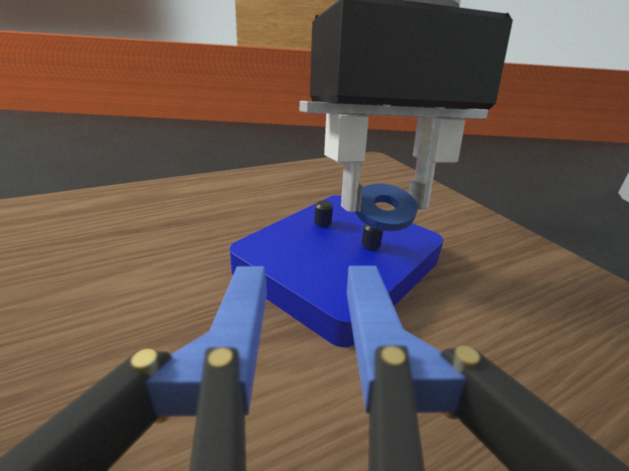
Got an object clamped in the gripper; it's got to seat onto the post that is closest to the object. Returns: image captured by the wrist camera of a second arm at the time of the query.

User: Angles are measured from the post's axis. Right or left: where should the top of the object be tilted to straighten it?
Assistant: left
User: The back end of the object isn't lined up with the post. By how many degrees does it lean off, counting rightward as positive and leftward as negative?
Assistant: +4°
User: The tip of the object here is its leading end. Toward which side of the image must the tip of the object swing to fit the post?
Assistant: Right
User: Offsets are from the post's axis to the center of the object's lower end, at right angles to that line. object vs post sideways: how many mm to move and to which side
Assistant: 5.1 mm, left
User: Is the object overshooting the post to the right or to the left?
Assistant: right
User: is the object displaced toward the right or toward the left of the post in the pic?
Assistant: toward the right
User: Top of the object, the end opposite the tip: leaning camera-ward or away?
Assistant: Camera-ward
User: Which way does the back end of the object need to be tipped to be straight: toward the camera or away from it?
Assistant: The back end needs to be tipped away from the camera.
